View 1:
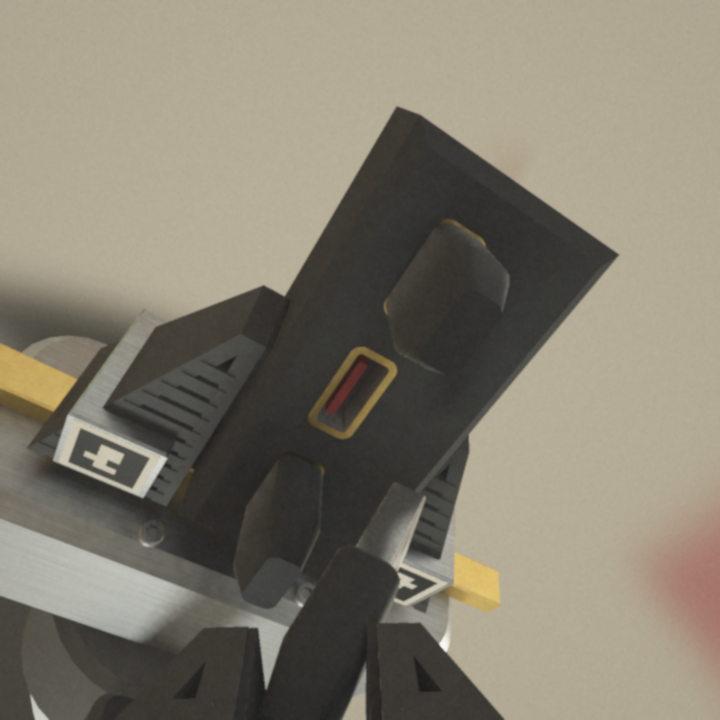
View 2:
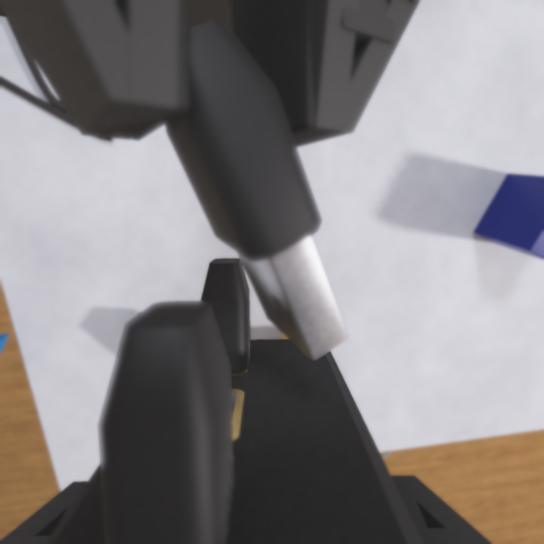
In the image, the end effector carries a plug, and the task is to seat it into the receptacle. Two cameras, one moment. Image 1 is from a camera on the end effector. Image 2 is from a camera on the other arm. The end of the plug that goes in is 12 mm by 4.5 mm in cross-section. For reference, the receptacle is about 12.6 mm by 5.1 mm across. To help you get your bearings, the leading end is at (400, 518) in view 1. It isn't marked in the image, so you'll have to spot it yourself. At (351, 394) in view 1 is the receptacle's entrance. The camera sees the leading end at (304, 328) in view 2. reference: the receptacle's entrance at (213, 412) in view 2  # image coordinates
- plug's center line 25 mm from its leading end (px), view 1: (305, 696)
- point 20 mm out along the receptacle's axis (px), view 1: (354, 486)
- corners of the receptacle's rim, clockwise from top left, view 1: (359, 352), (390, 369), (344, 433), (314, 419)
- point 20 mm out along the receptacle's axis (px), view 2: (209, 259)
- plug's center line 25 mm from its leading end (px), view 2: (209, 100)
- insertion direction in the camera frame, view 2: [0.01, 0.99, 0.13]
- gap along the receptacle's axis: 12.8 mm
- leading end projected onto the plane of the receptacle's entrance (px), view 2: (304, 437)
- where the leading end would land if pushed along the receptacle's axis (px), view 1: (392, 458)
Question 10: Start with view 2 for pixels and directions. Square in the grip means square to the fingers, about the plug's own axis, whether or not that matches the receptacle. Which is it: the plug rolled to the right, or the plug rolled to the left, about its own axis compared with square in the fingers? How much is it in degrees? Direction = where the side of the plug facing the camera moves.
left, 11 deg
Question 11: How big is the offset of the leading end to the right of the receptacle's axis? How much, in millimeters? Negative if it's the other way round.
11.0
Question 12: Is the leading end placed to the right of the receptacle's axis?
yes
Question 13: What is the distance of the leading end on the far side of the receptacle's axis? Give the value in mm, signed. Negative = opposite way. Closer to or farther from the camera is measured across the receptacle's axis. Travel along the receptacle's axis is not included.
-6.9
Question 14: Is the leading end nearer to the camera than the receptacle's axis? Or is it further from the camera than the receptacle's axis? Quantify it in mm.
nearer, 6.9 mm
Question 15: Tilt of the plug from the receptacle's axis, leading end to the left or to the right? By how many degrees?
right, 21 deg
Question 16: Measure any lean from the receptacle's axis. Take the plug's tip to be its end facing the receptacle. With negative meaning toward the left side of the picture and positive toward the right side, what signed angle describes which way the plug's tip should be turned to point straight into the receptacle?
-21°
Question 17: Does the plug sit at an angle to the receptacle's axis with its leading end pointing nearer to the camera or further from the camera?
further
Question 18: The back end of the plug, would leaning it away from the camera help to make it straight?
Yes
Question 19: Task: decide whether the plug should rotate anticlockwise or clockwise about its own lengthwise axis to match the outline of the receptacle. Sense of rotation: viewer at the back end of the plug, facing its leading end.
clockwise
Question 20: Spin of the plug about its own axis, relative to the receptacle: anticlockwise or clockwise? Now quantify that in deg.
anticlockwise, 20 deg
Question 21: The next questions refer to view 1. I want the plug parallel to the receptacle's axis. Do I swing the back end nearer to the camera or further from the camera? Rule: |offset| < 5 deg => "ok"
ok
